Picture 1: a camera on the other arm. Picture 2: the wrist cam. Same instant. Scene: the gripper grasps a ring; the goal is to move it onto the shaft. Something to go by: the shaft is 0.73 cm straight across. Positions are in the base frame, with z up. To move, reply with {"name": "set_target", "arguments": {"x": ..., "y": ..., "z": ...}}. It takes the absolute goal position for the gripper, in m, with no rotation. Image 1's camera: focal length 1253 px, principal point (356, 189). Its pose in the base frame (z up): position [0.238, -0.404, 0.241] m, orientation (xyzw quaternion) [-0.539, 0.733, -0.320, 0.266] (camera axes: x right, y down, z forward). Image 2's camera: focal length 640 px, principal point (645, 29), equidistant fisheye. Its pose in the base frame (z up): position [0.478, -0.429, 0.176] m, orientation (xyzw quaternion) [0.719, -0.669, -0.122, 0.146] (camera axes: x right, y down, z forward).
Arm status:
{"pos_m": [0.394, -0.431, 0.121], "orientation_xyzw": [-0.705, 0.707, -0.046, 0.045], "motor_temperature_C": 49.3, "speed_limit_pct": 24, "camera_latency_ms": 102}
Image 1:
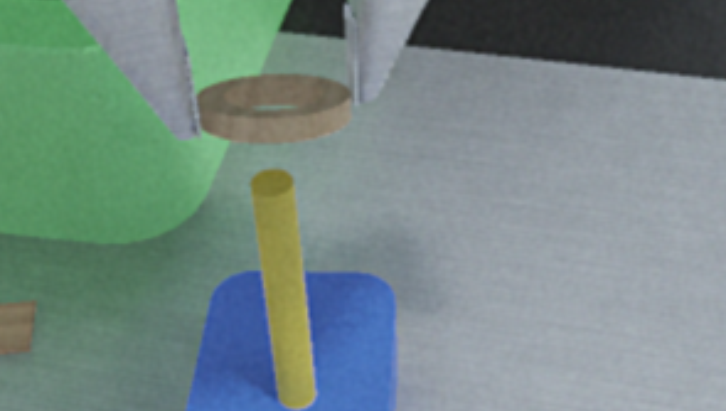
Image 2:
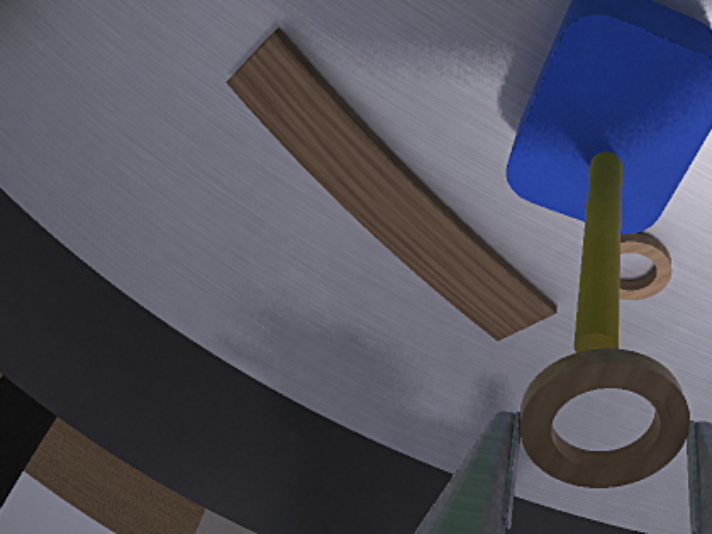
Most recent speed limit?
24%

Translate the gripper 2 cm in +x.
{"name": "set_target", "arguments": {"x": 0.414, "y": -0.431, "z": 0.121}}
